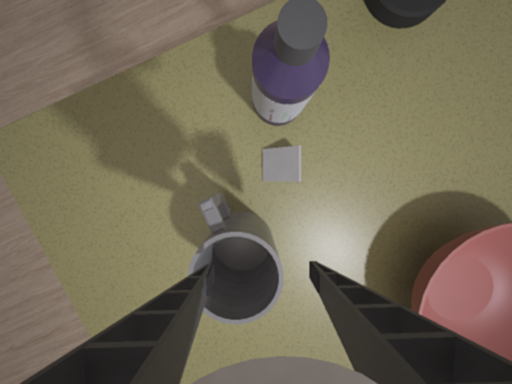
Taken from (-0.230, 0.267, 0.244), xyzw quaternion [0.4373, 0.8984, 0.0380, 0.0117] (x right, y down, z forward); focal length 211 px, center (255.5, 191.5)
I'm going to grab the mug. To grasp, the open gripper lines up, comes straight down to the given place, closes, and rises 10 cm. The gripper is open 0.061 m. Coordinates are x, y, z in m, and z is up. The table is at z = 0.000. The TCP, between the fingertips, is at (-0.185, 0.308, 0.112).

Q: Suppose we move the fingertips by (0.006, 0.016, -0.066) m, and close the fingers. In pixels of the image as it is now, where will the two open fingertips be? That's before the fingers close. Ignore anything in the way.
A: (236, 255) and (300, 253)

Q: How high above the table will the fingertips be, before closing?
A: 0.046 m

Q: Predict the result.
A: It's held firmly, and lifts cleanly.

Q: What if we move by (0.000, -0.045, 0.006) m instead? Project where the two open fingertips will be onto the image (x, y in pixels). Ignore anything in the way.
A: (152, 231) and (253, 229)

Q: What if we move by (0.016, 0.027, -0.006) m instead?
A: (233, 309) and (322, 306)

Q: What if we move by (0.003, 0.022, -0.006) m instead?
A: (239, 291) and (328, 288)

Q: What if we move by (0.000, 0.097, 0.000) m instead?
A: (329, 357) and (419, 354)
